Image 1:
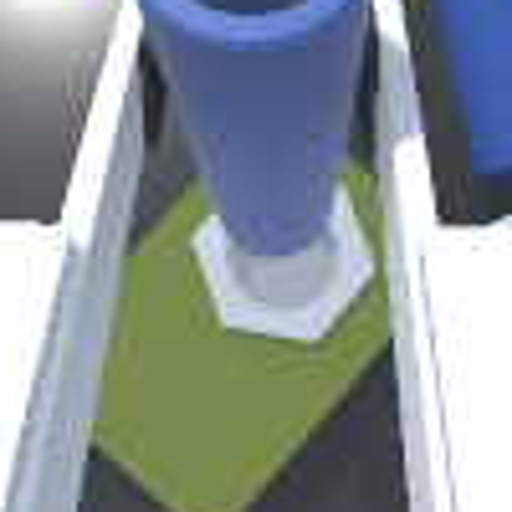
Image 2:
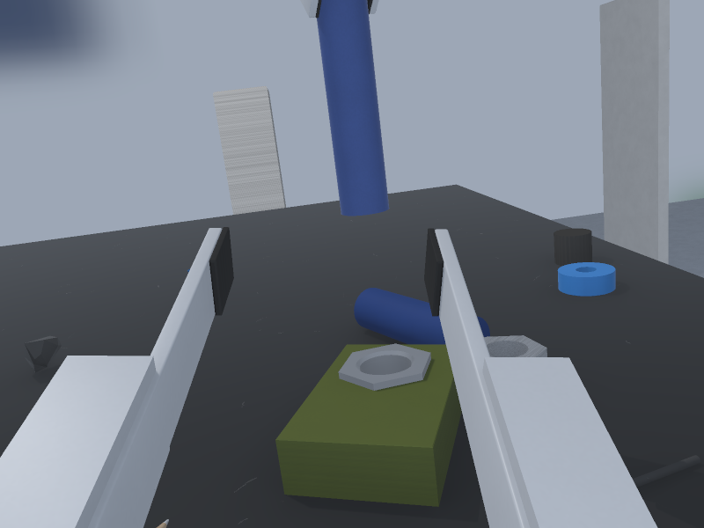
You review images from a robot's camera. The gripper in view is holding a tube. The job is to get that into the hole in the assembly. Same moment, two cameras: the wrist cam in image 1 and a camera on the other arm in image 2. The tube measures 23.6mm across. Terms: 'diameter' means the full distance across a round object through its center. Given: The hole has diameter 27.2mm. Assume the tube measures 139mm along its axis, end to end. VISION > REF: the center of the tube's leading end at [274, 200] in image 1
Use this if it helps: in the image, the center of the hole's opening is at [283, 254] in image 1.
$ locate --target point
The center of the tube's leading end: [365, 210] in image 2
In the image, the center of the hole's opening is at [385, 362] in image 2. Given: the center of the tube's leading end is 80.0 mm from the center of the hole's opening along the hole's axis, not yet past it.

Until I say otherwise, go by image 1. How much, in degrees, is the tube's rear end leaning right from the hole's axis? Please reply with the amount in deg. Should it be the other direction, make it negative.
0
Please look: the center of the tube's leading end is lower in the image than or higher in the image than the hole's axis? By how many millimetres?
higher, 0.5 mm
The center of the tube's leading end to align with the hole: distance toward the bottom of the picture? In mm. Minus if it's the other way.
0.5
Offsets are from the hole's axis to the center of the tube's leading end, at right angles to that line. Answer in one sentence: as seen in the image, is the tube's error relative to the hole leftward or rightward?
Its error is leftward.
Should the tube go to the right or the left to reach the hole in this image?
The right
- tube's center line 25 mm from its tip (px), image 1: [272, 176]
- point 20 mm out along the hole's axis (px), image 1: [282, 244]
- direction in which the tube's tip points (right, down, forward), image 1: [-0.01, 0.30, 0.95]
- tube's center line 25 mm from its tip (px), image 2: [359, 159]
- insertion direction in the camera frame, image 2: [0.12, 0.96, 0.24]
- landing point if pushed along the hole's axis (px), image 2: [382, 362]
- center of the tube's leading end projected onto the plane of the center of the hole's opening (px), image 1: [278, 252]
